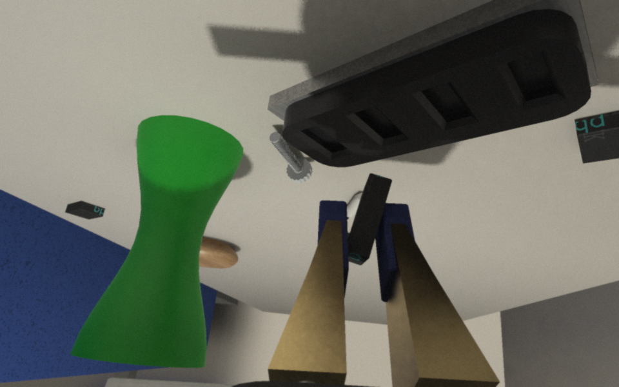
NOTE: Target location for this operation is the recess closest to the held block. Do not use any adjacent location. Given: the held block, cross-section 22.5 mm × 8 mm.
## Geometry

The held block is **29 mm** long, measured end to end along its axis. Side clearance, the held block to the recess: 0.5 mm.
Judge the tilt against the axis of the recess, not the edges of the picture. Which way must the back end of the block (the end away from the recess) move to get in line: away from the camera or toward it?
Toward it
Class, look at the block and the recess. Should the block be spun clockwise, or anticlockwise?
anticlockwise
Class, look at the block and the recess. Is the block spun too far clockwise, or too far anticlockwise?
clockwise
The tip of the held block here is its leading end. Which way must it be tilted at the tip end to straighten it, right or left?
left
